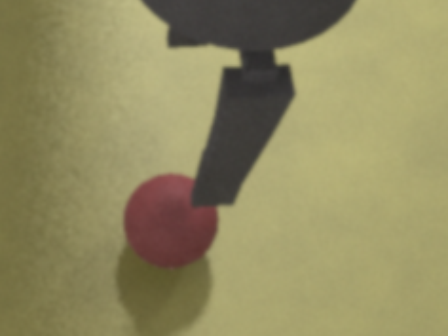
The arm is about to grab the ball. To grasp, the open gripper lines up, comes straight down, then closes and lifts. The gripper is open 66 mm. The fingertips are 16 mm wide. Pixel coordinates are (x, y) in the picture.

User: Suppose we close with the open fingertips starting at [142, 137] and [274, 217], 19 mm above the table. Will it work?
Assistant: No.
